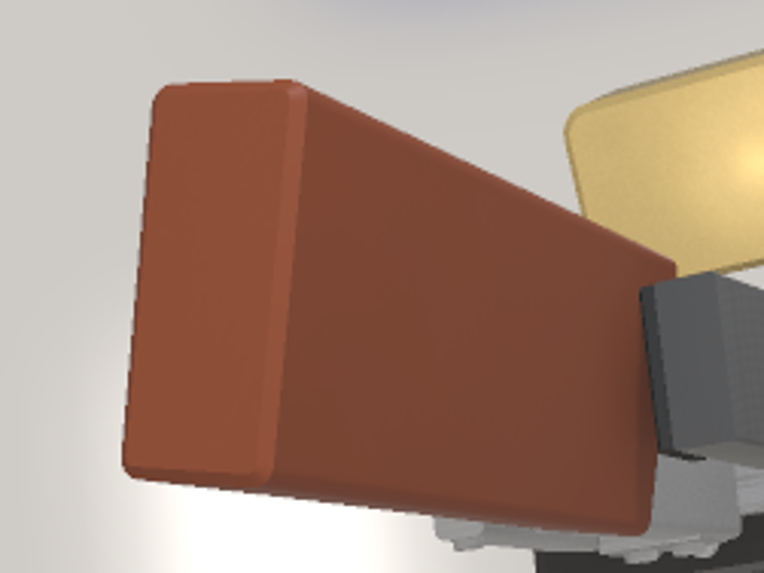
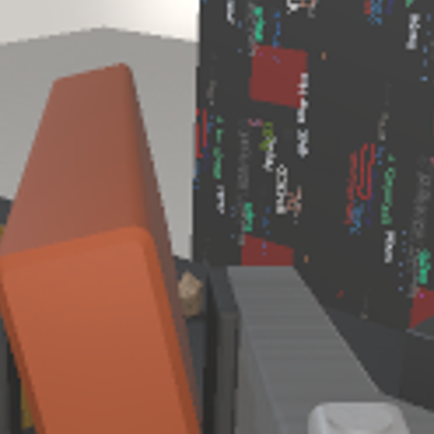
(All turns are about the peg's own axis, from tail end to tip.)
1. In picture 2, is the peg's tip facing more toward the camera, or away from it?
Away
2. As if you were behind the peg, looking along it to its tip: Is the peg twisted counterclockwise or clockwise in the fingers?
Counterclockwise
